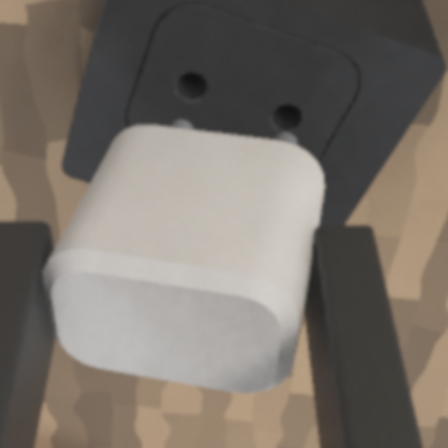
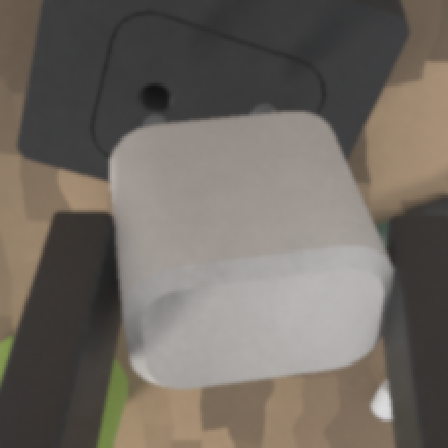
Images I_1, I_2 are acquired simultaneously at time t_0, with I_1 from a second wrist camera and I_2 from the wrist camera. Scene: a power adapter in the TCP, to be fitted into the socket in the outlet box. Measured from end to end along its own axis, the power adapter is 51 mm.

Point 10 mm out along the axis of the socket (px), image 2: (202, 143)
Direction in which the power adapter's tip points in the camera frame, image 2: [-0.17, -0.70, 0.70]
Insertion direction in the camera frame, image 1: [0.04, -0.73, 0.68]
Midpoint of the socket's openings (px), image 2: (205, 114)
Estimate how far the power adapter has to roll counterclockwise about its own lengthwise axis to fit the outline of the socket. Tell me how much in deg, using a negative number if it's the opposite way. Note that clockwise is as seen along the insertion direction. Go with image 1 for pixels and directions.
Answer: -19
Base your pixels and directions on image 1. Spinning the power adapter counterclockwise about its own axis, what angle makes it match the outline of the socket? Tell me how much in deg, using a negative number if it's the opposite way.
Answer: -19
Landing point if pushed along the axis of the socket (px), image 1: (233, 115)
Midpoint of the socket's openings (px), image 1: (240, 103)
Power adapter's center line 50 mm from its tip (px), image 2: (262, 324)
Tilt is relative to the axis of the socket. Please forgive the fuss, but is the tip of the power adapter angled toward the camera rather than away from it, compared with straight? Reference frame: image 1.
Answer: No
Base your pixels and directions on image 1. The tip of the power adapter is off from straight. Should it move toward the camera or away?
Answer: toward
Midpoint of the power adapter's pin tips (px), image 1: (233, 135)
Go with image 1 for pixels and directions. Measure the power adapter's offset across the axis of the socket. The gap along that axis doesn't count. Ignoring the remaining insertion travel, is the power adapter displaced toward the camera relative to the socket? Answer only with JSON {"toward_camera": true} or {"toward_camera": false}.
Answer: {"toward_camera": false}
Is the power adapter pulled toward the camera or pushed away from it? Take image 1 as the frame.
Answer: pushed
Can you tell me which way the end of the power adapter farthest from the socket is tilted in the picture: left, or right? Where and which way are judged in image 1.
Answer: Left
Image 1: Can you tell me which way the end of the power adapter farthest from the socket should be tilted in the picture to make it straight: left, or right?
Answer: Right
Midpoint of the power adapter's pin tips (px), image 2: (209, 118)
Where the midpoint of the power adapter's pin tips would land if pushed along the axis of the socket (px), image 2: (211, 100)
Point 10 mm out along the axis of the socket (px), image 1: (240, 134)
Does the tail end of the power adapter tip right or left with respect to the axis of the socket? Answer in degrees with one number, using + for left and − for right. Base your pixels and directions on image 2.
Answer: -11
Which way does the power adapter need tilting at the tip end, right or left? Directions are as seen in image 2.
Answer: Right
